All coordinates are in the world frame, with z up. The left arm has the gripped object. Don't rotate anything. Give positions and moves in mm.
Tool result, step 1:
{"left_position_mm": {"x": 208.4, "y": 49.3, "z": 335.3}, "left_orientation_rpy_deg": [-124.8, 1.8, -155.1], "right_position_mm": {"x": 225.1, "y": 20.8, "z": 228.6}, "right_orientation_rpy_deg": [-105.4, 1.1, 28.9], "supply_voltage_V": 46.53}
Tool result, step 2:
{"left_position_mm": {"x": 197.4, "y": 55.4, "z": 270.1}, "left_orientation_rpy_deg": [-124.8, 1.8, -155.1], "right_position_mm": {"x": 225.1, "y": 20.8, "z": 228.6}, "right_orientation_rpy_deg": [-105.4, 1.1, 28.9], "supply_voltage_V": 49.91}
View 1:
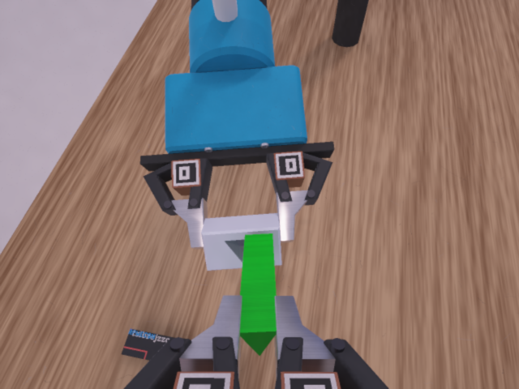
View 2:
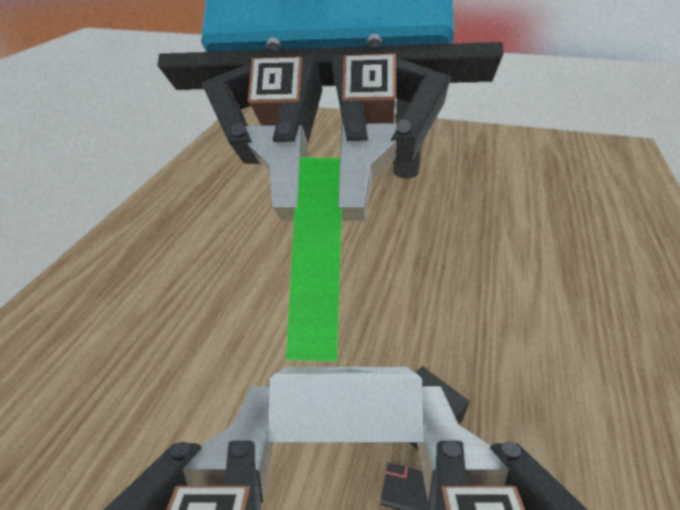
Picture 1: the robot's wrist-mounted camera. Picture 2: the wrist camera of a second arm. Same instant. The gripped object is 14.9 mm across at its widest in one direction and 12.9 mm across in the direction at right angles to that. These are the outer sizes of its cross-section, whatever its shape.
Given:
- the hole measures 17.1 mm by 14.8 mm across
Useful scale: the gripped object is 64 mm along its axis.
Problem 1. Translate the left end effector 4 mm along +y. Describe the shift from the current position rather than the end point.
{"x": 0.0, "y": 4.0, "z": 0.0}
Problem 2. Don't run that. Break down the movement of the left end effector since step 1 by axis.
{"x": -11.0, "y": 6.1, "z": -65.2}
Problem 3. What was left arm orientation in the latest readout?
[-124.8, 1.8, -155.1]
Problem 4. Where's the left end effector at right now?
{"x": 197.4, "y": 55.4, "z": 270.1}
